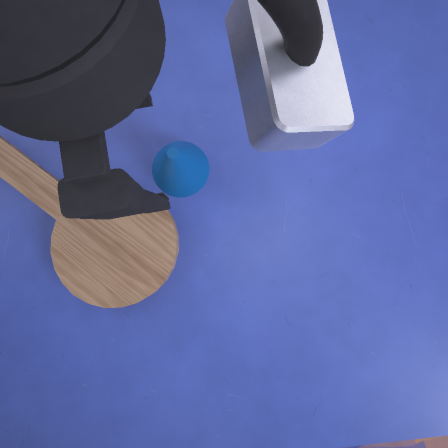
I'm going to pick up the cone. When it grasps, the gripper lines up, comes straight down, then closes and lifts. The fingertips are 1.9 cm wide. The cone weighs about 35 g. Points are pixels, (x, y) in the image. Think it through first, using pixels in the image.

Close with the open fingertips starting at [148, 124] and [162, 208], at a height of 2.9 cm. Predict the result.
Way in: clear.
The fingers overlap it by 1.0 cm from their tips.
They meet a corner or a slope.
That's too steep for friction to hold.
Answer: It slips out as the fingers close.
